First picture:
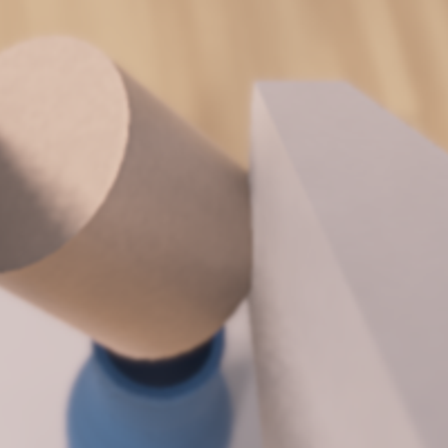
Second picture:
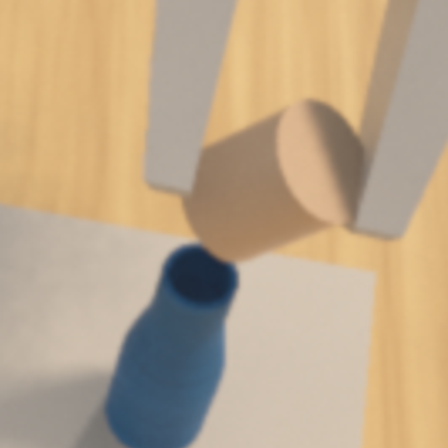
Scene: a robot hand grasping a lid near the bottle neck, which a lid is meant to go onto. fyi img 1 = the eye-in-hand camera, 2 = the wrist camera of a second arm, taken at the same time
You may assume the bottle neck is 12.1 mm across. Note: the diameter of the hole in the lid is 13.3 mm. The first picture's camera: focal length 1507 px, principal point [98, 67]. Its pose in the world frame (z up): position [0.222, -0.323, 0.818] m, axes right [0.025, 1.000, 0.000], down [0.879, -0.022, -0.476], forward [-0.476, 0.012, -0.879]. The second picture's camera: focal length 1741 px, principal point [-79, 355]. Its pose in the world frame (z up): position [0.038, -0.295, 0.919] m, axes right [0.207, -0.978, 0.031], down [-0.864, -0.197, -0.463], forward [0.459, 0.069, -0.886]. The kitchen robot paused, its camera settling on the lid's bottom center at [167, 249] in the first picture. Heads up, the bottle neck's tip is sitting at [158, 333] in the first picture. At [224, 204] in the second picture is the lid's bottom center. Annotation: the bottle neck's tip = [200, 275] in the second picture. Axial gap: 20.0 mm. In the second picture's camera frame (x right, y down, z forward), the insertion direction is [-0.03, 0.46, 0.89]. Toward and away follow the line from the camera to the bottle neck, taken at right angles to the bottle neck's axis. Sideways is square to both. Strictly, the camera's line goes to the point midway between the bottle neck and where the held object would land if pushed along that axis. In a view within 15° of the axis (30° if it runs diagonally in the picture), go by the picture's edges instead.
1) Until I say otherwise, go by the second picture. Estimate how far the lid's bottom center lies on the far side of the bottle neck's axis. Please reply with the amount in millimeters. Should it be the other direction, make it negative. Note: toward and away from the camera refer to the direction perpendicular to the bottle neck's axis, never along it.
0.0

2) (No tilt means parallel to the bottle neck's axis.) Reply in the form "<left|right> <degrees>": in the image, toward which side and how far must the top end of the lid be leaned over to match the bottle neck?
left 33

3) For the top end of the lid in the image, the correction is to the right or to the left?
left

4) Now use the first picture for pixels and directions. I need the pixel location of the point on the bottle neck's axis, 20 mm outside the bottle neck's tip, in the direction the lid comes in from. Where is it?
[167, 249]

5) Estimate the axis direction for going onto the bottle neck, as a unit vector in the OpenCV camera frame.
[0.00, 0.48, 0.88]

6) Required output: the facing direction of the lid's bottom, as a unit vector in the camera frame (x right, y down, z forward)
[0.55, 0.43, 0.72]

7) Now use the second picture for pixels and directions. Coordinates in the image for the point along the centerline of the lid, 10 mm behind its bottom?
[274, 182]

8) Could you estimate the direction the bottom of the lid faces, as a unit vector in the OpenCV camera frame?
[-0.55, 0.23, 0.80]

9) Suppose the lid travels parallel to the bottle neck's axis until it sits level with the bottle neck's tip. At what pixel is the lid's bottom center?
[200, 275]

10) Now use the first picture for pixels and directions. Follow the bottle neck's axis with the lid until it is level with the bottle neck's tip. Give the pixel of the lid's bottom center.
[158, 333]
